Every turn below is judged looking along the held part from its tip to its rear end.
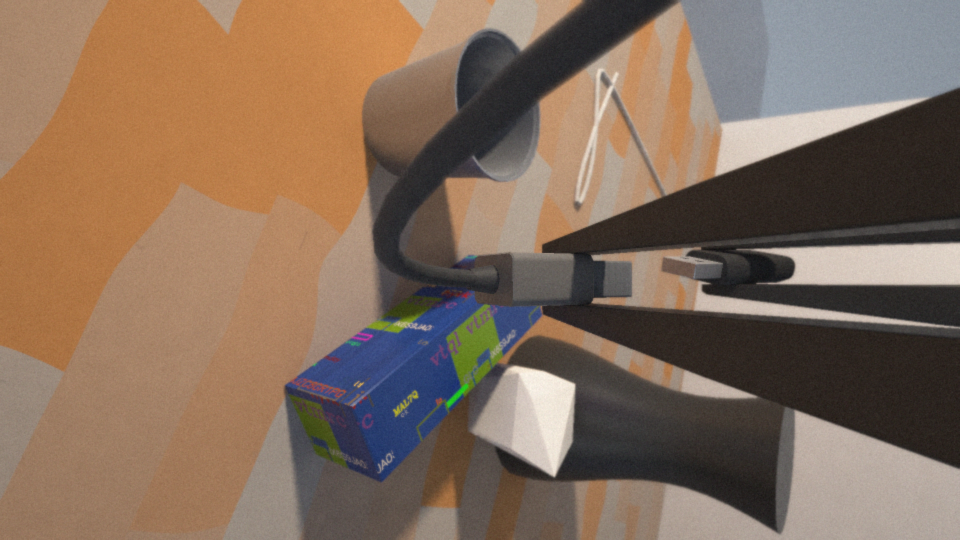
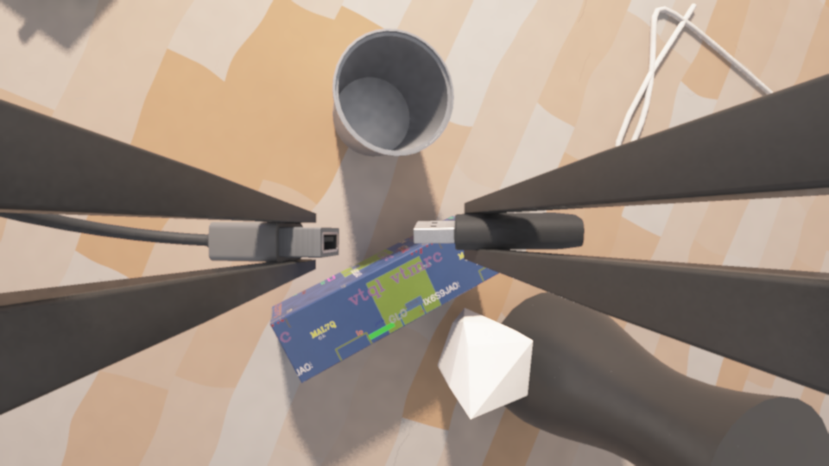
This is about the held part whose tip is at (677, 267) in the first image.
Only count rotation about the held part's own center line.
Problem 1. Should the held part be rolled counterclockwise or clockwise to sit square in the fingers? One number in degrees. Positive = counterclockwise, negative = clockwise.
12

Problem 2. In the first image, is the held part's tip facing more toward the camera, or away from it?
toward
